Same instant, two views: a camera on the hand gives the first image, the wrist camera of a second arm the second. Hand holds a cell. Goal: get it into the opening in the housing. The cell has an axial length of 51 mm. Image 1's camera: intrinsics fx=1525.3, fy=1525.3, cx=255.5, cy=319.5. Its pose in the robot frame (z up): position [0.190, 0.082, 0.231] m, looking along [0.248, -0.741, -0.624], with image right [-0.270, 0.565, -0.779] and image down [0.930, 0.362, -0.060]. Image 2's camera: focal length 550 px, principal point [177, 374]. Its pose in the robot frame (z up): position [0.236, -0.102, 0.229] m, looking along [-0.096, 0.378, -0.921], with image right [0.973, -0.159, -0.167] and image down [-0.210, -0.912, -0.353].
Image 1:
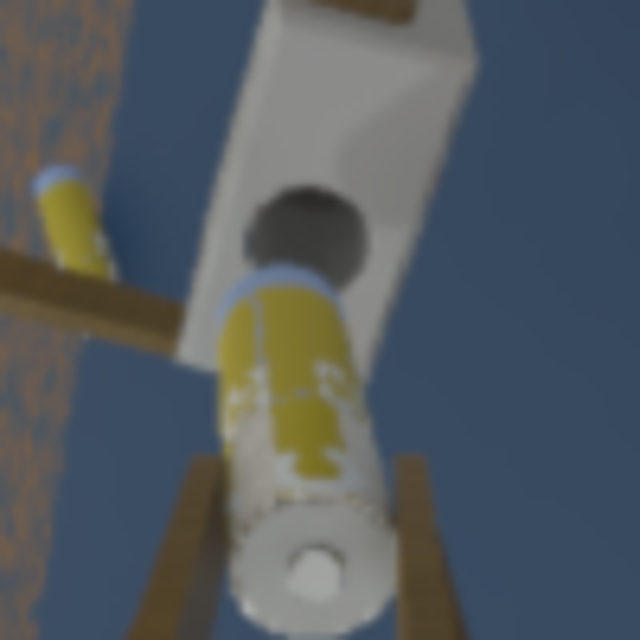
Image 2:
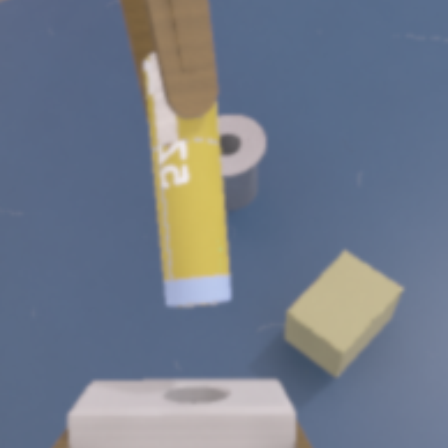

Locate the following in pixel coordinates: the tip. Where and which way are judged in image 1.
[280, 323]

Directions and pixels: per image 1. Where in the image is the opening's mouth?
[309, 245]

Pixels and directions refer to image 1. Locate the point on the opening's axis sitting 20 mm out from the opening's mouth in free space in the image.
[304, 316]

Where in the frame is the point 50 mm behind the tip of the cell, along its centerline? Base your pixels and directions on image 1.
[315, 568]

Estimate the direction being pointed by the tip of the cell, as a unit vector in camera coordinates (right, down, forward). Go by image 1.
[-0.04, -0.40, 0.92]

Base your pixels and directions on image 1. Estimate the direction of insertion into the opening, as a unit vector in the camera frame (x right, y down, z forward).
[0.06, -0.44, 0.89]

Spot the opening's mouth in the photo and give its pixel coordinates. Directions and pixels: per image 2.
[195, 392]

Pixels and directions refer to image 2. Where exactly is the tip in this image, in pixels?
[198, 303]

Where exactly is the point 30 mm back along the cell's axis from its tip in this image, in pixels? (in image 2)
[186, 161]

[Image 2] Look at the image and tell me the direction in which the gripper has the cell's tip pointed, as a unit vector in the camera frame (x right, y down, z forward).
[0.09, 0.98, 0.17]

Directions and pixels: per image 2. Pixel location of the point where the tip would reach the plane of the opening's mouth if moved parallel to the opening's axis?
[199, 395]

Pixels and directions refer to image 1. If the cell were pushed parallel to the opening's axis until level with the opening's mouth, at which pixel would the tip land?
[288, 247]

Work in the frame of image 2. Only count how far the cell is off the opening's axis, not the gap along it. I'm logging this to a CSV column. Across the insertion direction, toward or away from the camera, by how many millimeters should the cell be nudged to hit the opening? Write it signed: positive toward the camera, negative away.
-2.5

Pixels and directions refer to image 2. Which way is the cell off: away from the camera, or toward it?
toward

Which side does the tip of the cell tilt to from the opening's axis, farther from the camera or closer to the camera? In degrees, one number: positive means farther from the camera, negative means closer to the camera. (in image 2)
-4.9

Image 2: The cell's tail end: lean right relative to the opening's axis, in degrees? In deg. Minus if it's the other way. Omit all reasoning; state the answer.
-4.2
